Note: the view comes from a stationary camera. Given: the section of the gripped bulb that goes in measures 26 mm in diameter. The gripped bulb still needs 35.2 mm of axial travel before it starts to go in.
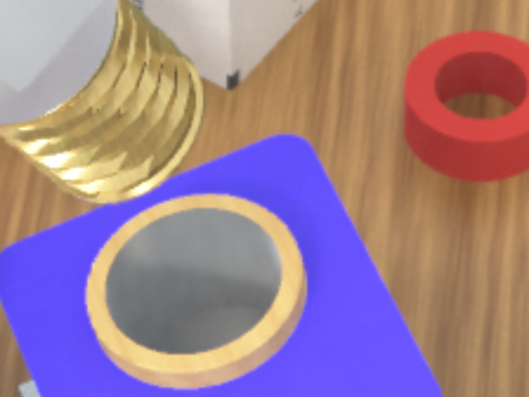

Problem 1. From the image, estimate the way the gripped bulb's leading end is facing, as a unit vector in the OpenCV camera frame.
[0.44, 0.42, 0.79]
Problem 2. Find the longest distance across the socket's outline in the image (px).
181 px
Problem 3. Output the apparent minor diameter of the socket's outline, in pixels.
142 px
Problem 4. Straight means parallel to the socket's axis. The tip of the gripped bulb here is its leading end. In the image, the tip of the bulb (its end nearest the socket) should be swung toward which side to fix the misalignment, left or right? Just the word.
left
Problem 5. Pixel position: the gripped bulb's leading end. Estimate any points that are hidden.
(129, 127)
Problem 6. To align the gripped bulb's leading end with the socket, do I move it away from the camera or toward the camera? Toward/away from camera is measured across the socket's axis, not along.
Toward
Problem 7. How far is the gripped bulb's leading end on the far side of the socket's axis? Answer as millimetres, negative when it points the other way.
+1.9
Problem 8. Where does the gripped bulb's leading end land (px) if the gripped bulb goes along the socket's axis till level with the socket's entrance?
(179, 274)
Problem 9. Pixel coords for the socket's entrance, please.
(193, 280)
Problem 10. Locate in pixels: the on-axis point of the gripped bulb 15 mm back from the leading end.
(74, 76)
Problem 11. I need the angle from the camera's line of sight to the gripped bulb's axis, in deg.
43°
